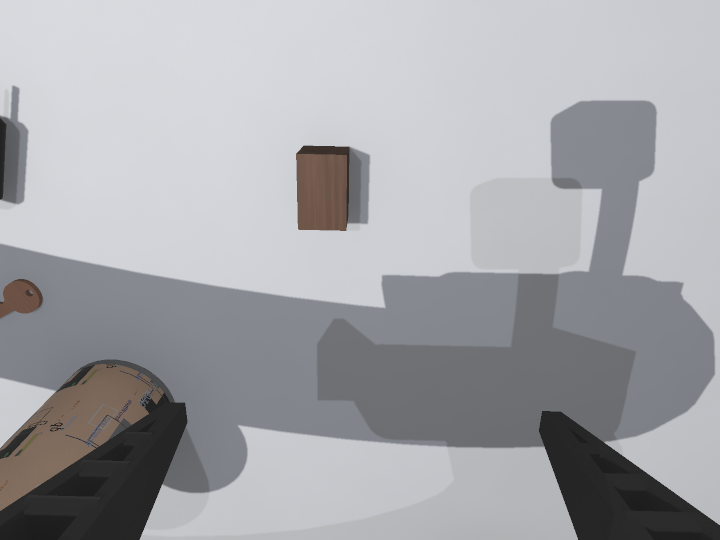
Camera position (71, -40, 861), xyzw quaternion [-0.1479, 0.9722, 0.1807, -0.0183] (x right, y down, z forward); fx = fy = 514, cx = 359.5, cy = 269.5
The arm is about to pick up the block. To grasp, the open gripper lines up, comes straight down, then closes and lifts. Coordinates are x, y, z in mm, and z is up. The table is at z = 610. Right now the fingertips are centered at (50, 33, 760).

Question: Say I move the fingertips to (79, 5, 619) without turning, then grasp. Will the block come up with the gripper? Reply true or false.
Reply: true

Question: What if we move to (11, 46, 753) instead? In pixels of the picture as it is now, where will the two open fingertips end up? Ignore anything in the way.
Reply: (331, 471) and (648, 479)

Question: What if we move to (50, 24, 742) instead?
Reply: (214, 343) and (534, 350)

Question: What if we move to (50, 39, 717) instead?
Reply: (228, 343) and (491, 349)
